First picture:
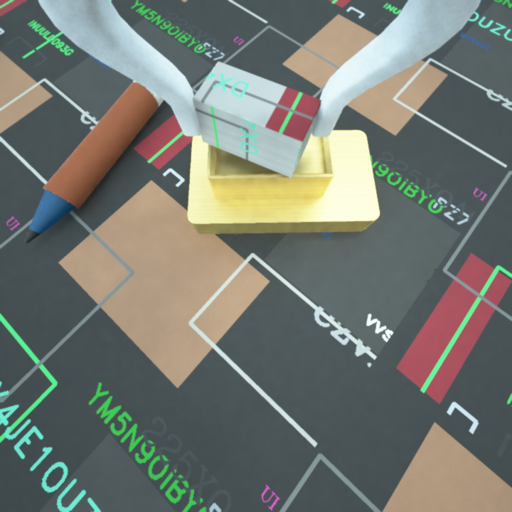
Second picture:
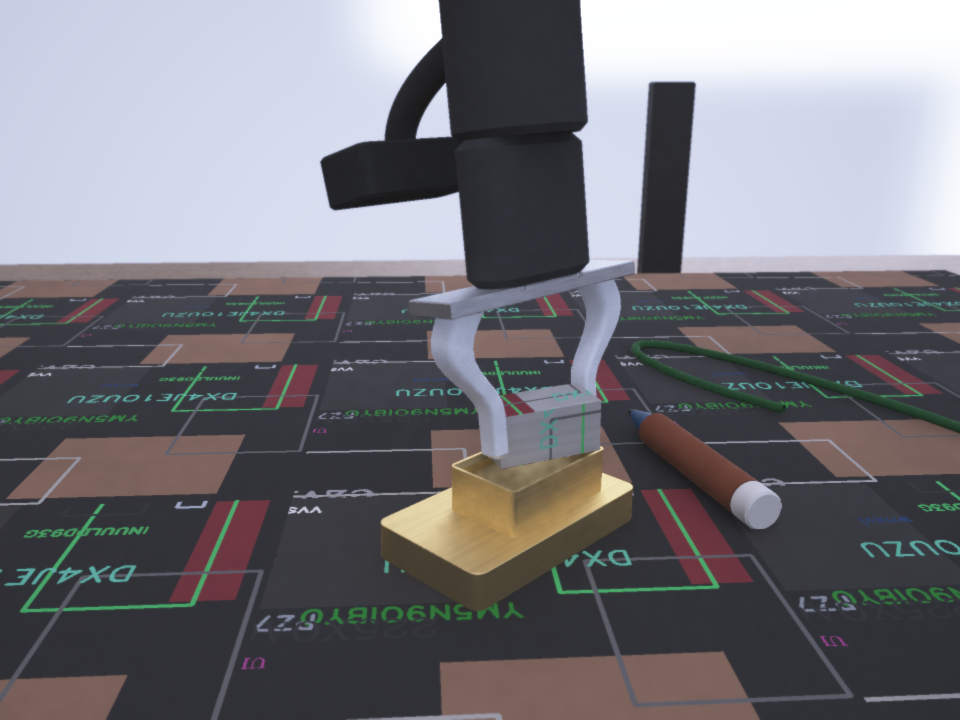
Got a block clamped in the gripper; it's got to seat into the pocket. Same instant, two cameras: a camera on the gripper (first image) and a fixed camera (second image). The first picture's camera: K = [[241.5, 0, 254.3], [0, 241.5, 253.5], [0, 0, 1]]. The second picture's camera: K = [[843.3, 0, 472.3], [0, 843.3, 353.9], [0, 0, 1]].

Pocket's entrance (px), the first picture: (270, 144)
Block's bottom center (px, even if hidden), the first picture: (255, 142)
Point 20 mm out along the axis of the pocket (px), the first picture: (273, 108)
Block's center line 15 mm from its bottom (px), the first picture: (257, 116)
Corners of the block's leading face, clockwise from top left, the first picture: (223, 110), (306, 143), (290, 177), (204, 142)
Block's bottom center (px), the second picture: (540, 449)
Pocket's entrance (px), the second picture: (529, 456)
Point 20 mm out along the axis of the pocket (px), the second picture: (530, 411)
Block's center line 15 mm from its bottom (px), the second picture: (540, 416)
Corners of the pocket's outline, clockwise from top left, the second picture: (460, 465), (542, 429), (595, 448), (513, 488)
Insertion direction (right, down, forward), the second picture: [0.00, 0.95, 0.31]
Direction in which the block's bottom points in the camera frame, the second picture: [0.02, 0.94, 0.33]
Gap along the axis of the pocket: 1 mm
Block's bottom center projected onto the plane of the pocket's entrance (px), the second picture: (540, 452)
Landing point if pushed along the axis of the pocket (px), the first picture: (255, 144)
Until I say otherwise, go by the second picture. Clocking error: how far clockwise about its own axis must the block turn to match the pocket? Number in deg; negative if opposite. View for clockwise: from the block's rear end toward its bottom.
-25
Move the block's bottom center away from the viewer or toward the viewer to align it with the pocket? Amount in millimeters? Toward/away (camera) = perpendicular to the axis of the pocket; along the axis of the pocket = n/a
5 mm toward
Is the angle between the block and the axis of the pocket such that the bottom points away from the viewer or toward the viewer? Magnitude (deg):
2 degrees away
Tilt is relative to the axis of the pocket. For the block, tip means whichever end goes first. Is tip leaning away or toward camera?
away
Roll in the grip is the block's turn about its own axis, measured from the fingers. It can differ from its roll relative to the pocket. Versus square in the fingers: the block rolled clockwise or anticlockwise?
Clockwise
